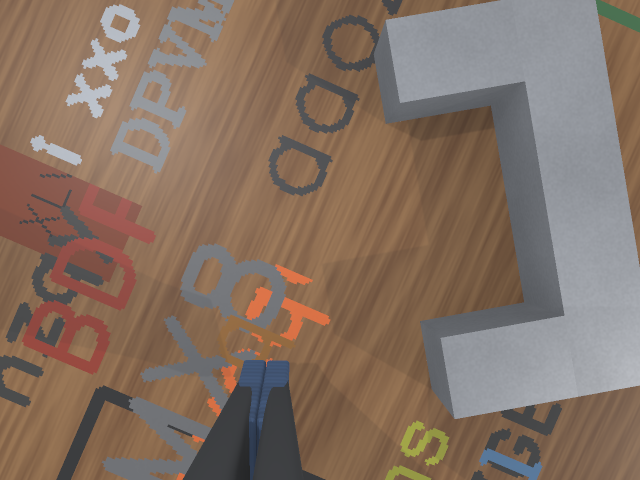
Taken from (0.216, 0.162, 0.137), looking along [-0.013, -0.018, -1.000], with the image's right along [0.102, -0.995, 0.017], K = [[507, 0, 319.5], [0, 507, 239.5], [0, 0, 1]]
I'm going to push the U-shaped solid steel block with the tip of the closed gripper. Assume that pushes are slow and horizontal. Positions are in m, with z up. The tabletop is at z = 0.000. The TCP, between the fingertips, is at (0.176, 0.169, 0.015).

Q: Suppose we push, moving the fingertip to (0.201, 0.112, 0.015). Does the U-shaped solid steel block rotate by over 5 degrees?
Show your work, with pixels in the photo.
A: The push goes from (266, 393) to (509, 313).
In the photo, it goes mostly right.
The center of mass is at (525, 201). Projected to the push's height, it's at (532, 200).
The push's line passes below the center of mass.
Pushing right, below the center of mass, turns it counterclockwise.
Answer: Yes

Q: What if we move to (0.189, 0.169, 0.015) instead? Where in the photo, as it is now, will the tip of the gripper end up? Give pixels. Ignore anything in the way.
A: (272, 338)

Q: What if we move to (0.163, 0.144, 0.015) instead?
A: (361, 456)

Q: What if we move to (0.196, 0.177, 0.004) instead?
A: (247, 302)

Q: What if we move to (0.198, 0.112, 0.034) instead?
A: (545, 342)
